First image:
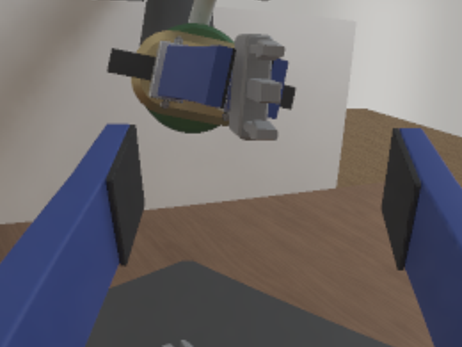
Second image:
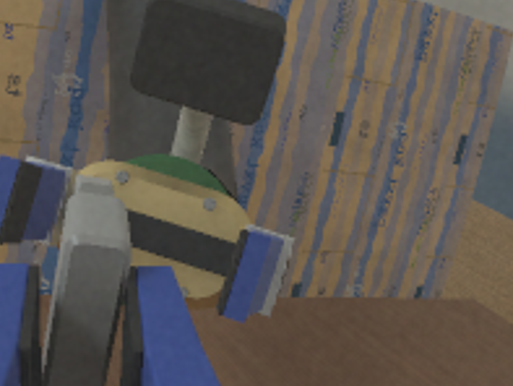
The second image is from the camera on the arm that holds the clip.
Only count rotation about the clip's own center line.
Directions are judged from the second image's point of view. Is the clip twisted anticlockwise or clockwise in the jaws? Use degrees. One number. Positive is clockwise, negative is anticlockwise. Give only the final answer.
+8

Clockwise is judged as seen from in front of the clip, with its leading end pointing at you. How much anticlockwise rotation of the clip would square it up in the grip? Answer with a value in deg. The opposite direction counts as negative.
-8

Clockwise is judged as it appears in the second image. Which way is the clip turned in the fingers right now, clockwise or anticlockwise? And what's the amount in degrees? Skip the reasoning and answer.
8 degrees clockwise

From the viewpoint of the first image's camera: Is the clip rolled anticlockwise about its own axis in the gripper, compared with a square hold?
yes
